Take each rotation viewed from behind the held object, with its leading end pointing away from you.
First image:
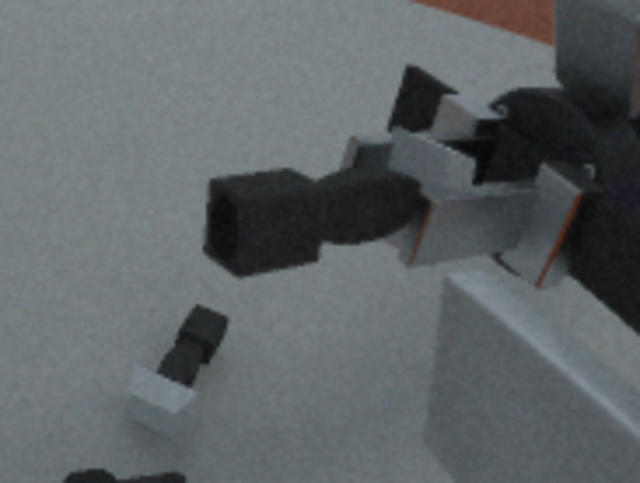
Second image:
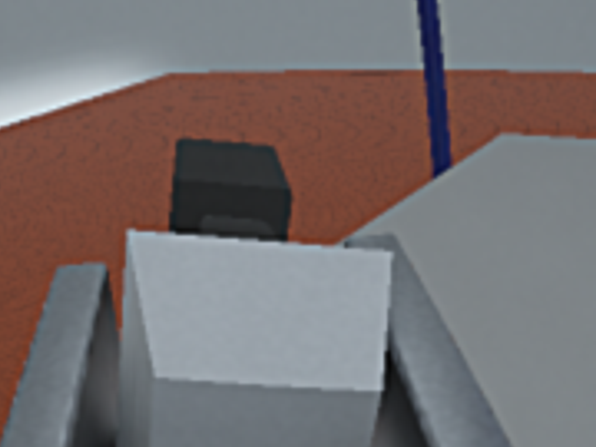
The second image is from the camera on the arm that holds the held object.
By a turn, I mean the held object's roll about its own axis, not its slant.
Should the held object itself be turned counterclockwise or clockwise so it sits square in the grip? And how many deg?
Counterclockwise, 11 deg
